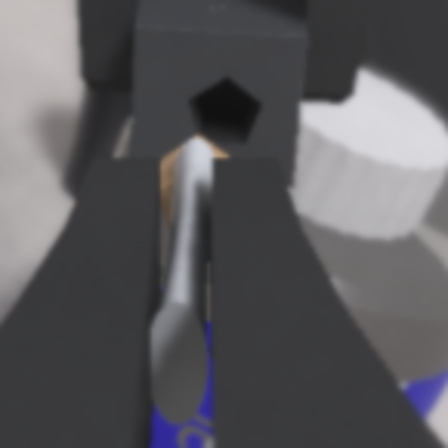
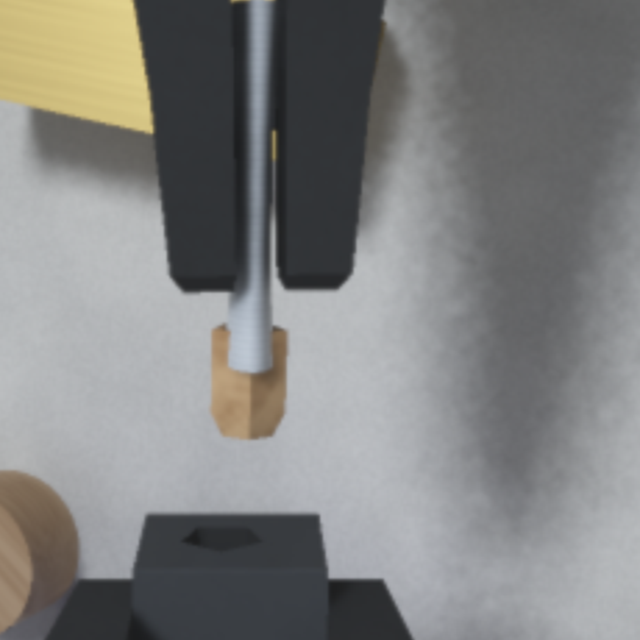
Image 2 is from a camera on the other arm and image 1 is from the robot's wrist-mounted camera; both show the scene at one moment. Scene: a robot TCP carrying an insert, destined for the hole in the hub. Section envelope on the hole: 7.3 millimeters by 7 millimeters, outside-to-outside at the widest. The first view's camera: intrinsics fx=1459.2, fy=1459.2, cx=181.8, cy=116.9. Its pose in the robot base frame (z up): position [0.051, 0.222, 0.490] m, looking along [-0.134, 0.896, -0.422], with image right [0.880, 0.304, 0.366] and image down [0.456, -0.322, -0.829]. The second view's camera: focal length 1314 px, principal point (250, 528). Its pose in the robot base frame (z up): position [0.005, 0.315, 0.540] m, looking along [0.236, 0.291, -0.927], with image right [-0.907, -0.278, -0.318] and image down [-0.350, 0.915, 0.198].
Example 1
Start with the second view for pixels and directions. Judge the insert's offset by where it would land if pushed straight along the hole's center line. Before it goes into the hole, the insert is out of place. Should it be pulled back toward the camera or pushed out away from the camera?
Pulled back
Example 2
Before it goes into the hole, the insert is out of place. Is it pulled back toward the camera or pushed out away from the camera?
Pushed out
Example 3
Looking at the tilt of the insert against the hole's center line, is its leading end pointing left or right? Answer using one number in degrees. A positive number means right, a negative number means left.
-1
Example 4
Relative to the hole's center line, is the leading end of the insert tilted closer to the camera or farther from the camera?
closer
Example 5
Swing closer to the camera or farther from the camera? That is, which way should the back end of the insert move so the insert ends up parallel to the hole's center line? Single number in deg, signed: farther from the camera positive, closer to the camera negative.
-2
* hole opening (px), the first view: (224, 113)
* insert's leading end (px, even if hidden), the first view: (199, 161)
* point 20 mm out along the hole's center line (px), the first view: (224, 193)
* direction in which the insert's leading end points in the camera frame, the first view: [0.05, -0.36, 0.93]
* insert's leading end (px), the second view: (246, 434)
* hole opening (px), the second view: (221, 537)
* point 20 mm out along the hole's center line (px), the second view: (220, 315)
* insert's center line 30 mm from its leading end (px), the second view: (255, 78)
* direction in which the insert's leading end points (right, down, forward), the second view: [-0.02, 0.96, 0.29]
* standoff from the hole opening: 9.2 mm
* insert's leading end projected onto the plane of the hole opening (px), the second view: (246, 532)
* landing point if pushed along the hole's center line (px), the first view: (200, 126)
